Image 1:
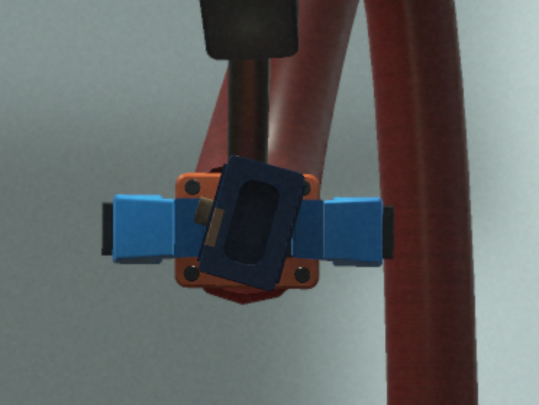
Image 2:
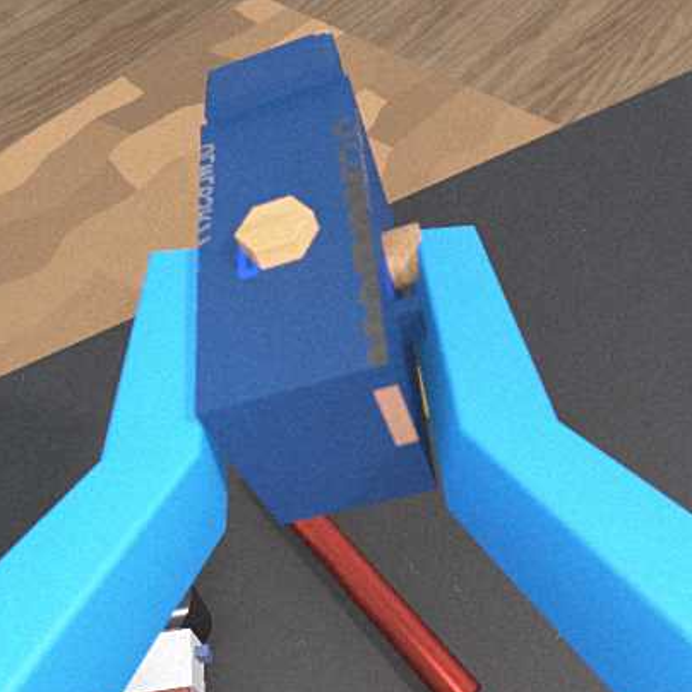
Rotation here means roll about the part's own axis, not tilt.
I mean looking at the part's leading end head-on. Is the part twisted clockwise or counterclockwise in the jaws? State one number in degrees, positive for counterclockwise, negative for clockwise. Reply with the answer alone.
-15
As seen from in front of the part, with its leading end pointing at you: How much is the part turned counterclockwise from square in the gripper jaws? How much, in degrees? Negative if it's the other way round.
-15
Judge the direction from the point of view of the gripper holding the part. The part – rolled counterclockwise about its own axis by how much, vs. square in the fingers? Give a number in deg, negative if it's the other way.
+15
